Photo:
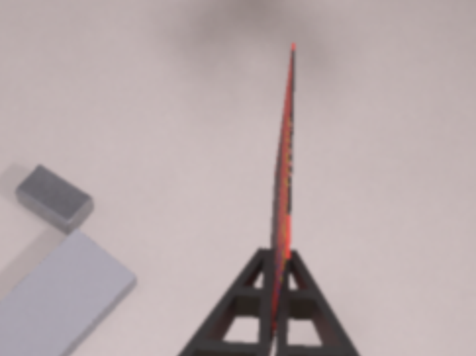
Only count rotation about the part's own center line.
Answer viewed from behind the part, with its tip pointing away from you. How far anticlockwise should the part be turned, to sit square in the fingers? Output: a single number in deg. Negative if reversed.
4
